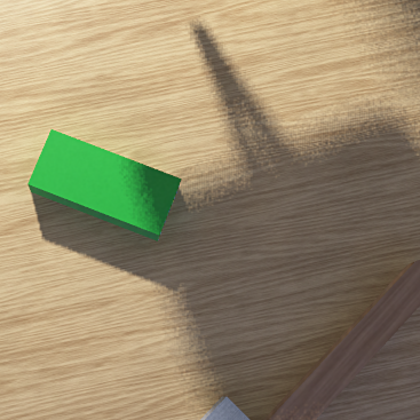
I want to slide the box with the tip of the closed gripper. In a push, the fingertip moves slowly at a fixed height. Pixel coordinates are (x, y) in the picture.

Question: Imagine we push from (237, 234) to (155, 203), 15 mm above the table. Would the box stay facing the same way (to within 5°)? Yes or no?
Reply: Yes
